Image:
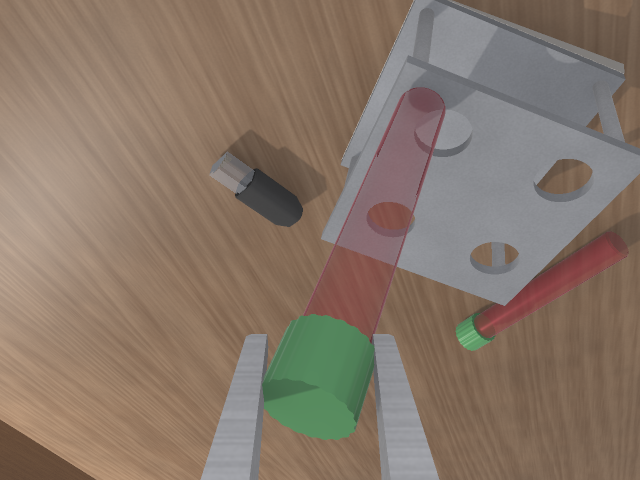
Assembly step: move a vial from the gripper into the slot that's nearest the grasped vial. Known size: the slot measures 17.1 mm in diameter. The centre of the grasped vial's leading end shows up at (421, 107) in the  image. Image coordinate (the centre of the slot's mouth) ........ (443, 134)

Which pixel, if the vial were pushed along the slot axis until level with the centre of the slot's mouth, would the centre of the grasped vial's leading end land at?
(422, 103)
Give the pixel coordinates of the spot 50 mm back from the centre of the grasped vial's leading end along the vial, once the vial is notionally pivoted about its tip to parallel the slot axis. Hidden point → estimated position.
(406, 231)
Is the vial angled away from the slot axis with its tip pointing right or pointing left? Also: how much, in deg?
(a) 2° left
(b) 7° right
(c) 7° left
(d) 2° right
b
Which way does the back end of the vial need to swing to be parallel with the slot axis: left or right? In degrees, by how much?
right, 7°
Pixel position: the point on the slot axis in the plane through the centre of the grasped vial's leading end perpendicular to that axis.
(442, 138)
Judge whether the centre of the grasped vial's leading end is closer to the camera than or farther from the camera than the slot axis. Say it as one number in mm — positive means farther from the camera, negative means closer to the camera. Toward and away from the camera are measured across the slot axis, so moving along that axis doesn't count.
-10.2
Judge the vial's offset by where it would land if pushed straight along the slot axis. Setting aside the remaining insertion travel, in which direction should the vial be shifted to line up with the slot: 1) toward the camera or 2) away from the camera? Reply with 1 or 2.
2
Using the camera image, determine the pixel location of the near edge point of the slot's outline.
(445, 109)
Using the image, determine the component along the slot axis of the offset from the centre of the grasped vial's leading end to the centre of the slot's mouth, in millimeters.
2.3 mm
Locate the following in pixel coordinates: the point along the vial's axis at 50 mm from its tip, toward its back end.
(379, 218)
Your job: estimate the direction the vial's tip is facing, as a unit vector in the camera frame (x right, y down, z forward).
[0.31, -0.66, 0.69]
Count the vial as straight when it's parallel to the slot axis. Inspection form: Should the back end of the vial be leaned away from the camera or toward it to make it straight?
The back end should be leaned 3° away from the camera.
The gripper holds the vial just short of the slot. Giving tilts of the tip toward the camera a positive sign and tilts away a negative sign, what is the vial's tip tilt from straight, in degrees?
-3°
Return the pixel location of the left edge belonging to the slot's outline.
(414, 132)
